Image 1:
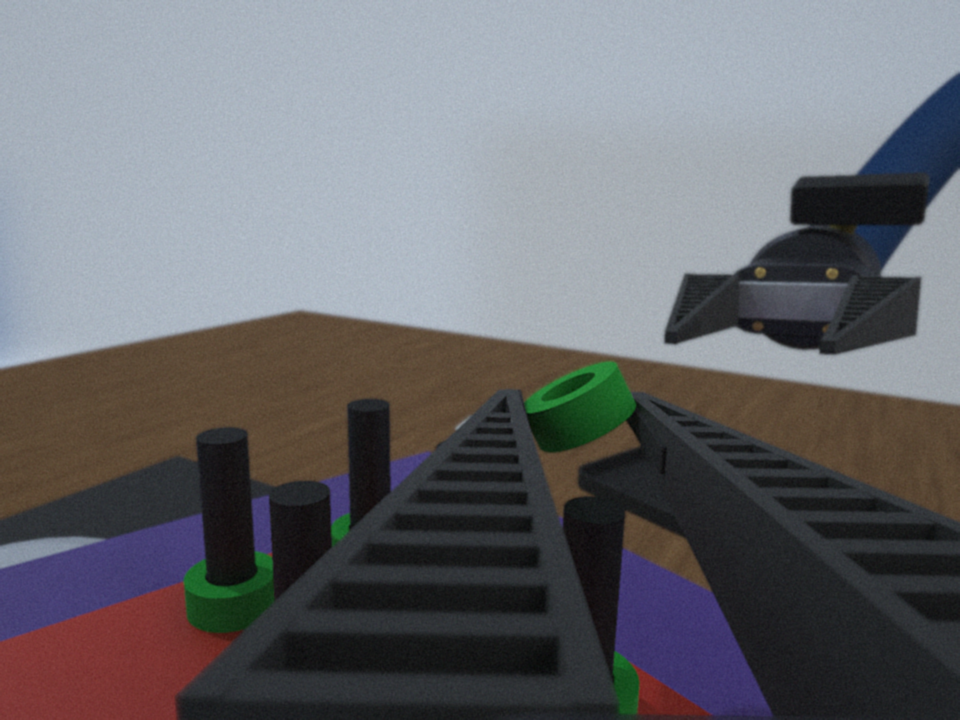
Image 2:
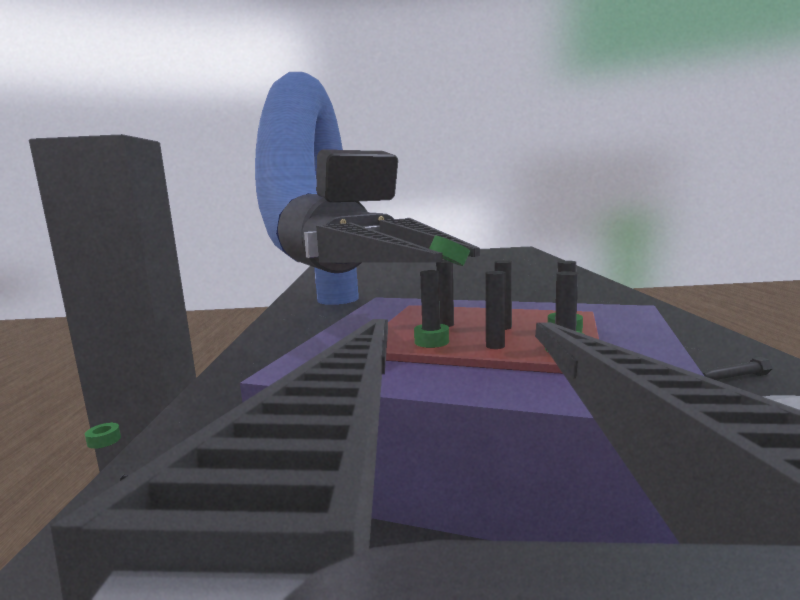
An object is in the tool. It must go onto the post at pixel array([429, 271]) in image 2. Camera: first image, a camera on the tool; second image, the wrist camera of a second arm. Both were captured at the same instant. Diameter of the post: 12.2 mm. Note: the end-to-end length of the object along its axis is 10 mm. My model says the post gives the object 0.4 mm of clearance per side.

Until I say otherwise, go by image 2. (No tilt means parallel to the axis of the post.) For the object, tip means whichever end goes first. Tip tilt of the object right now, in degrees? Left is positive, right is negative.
+25°

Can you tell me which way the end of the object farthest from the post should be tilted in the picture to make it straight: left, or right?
Left

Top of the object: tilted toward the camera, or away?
Away

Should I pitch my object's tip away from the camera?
Yes.

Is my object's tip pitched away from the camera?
No.

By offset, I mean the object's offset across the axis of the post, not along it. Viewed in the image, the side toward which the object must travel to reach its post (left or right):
Left

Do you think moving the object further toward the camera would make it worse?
Yes
